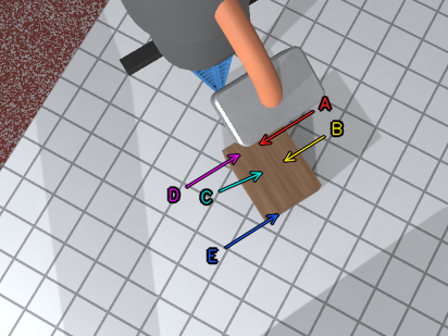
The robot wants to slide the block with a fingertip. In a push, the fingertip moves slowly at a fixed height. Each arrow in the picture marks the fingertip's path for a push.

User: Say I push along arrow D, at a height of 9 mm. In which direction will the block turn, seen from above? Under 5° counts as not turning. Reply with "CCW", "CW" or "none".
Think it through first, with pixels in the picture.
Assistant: The push goes from [186, 186] to [238, 155].
In the picture, it goes mostly right.
The center of mass is at [271, 171].
The push's line passes above the center of mass.
Pushing right, above the center of mass, turns it clockwise.
Answer: CW
